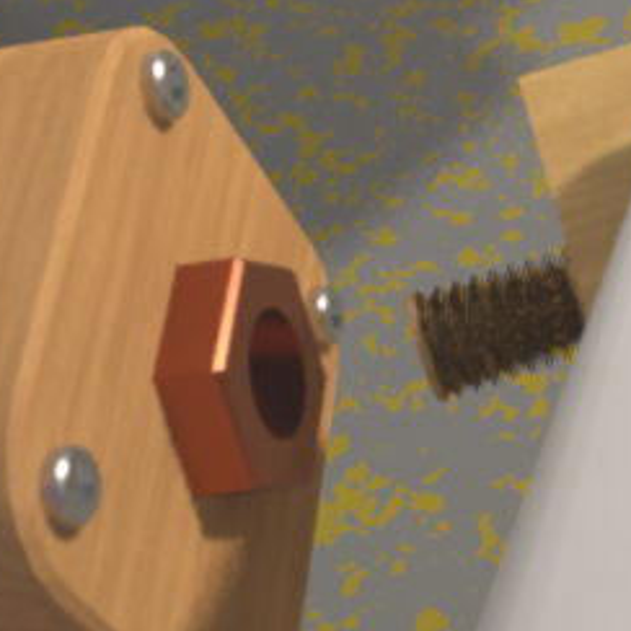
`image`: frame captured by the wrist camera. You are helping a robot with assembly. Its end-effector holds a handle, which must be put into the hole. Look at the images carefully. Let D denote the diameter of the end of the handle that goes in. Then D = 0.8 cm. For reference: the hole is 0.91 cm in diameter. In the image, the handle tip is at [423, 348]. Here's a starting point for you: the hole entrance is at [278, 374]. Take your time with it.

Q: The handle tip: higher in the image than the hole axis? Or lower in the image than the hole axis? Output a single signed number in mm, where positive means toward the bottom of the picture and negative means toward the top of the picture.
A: -0.5
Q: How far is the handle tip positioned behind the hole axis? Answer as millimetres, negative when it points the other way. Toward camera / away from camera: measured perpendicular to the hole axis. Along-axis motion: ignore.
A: 1.4
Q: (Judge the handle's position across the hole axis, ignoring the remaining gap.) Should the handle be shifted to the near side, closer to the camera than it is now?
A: Yes
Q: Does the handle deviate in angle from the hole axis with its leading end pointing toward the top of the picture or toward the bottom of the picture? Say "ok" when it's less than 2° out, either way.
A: down
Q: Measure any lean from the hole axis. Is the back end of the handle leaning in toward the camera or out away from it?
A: away
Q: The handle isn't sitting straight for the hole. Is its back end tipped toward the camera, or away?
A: Away
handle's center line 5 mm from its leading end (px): [495, 326]
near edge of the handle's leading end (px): [416, 347]
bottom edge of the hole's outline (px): [285, 441]
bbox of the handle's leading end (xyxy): [405, 294, 441, 403]
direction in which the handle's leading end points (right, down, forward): [-0.95, 0.30, -0.07]
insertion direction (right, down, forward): [-0.98, 0.13, 0.17]
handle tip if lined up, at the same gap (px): [417, 356]
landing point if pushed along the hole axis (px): [286, 366]
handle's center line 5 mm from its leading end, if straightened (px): [494, 339]
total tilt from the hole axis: 17°
